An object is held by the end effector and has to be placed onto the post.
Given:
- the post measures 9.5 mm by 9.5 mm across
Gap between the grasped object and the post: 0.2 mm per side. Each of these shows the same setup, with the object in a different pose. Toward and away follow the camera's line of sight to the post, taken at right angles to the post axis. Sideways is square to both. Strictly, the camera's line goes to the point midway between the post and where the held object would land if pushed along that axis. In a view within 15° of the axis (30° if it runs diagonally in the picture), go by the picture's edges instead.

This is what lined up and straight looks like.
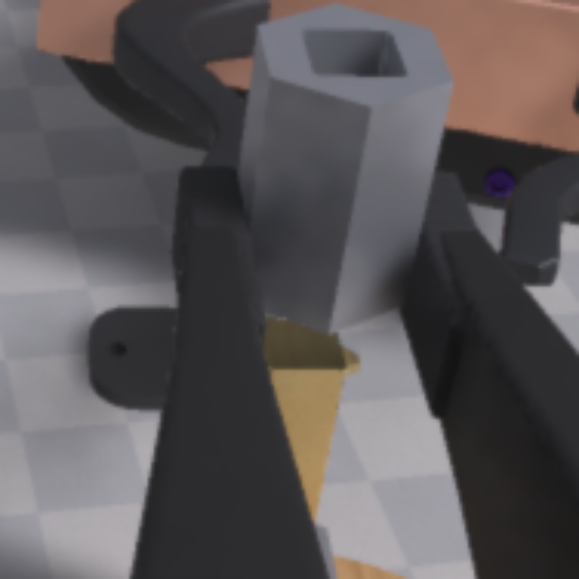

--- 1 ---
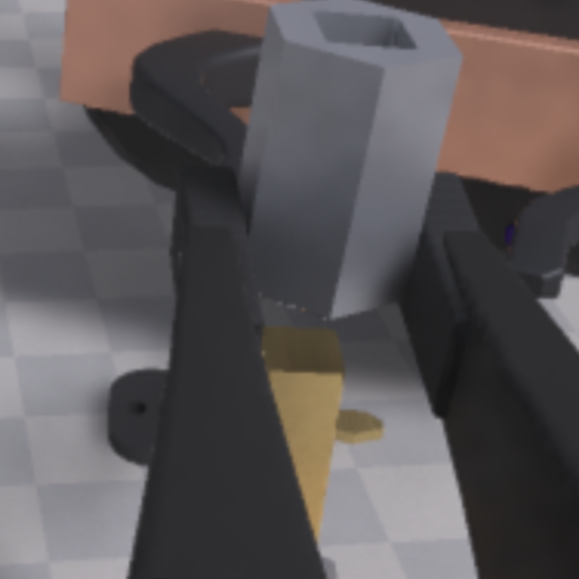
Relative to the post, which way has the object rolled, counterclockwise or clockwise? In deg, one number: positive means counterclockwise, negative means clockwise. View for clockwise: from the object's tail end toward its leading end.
3
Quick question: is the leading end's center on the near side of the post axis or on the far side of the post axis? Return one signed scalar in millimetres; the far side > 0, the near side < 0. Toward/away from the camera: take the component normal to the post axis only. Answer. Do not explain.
-0.1
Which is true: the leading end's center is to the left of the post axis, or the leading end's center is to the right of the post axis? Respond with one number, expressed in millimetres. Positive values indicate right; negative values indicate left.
0.1
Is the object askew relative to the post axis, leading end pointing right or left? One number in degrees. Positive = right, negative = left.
-3
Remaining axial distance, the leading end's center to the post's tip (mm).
11.1 mm

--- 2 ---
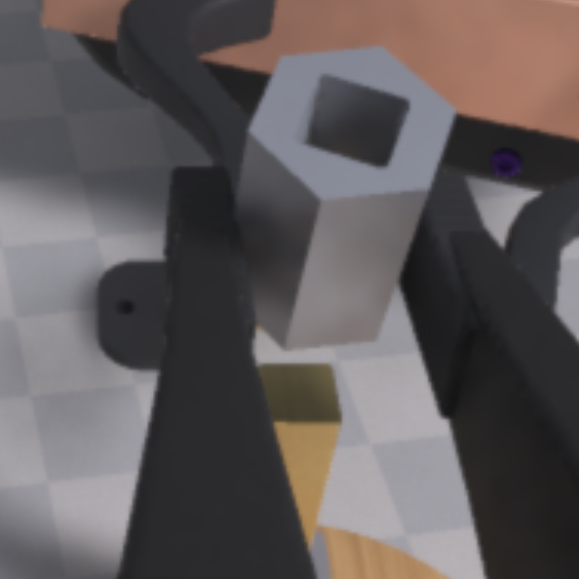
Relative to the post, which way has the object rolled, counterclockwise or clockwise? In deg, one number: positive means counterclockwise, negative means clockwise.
-23
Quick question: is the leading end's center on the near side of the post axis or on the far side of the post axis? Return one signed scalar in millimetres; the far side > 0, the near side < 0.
4.3
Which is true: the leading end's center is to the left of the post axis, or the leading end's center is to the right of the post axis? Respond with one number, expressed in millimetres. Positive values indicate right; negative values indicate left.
-1.3
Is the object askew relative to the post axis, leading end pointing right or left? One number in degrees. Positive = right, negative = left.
-2
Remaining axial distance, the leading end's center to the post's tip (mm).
15.8 mm

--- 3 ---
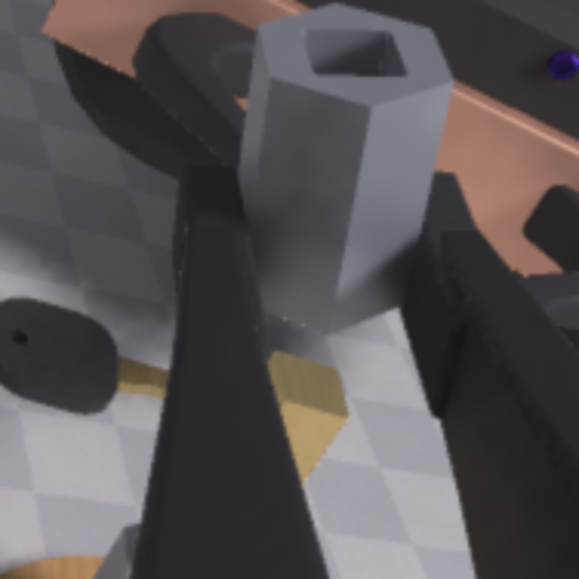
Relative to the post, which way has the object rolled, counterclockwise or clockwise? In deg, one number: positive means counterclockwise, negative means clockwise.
0
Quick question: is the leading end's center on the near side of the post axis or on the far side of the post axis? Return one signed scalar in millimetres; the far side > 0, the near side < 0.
-7.8
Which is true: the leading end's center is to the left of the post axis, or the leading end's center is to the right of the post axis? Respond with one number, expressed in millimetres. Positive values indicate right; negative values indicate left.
-6.7
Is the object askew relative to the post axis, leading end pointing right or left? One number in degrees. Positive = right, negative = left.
17
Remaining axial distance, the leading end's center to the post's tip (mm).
18.4 mm

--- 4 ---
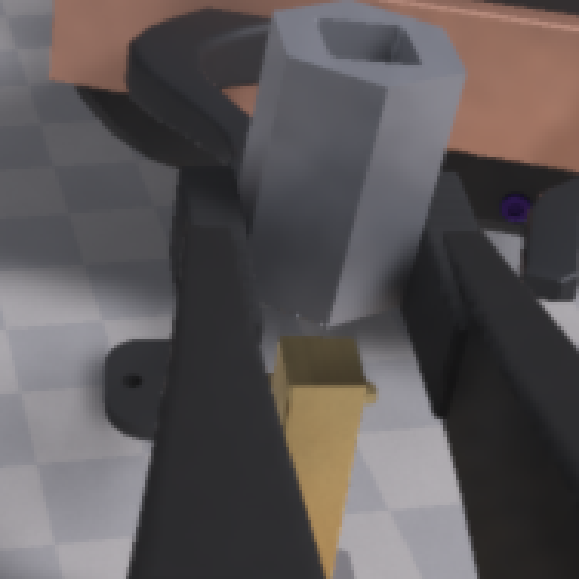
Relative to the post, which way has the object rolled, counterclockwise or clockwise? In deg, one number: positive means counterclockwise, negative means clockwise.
0
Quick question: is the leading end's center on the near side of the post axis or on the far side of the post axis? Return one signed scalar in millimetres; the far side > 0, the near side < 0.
0.8
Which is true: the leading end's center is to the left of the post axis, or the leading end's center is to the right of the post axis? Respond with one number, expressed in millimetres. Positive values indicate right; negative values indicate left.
-2.8
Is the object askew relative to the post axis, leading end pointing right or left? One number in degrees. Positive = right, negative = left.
-4
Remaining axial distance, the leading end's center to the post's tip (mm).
11.8 mm
